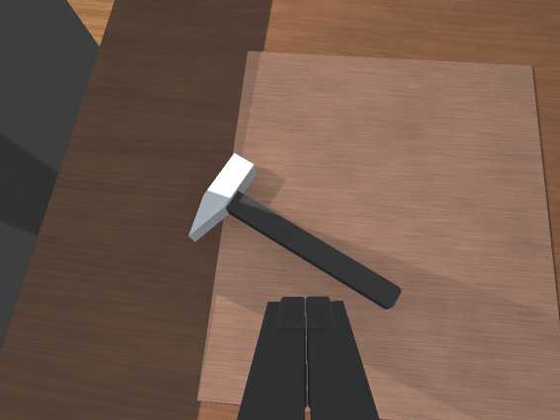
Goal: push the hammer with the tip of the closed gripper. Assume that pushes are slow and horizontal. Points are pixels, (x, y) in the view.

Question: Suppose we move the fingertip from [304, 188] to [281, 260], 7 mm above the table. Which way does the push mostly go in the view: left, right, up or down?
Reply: down

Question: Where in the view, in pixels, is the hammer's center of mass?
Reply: [234, 199]

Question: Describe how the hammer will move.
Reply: It slides, and turns clockwise by about 35° (seen from above).
